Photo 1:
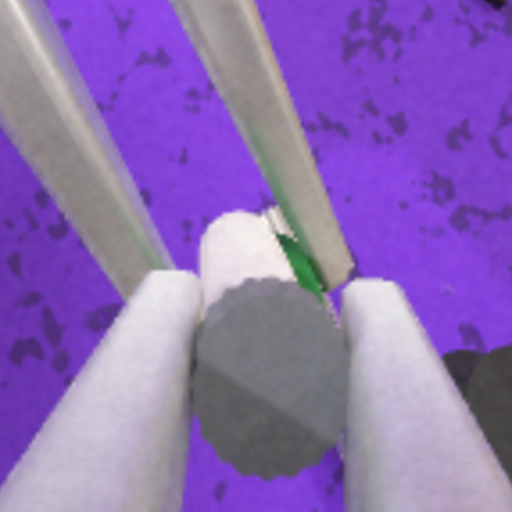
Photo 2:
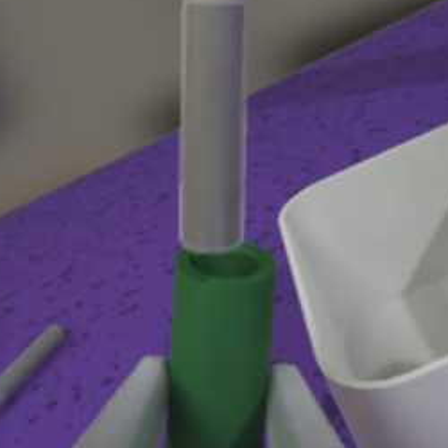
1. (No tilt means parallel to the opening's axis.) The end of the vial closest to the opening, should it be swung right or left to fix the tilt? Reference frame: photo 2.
It should be swung left.
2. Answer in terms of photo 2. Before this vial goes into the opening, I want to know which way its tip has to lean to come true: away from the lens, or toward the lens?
Away from the lens
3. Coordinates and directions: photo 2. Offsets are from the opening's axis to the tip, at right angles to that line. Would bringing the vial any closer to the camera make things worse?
Yes
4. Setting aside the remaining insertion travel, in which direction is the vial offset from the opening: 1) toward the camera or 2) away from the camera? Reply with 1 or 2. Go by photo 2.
1
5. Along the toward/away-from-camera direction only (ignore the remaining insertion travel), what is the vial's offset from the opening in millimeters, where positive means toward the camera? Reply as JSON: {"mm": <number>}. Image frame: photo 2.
{"mm": 11.9}
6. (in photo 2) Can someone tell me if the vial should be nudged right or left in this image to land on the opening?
It should be nudged right.
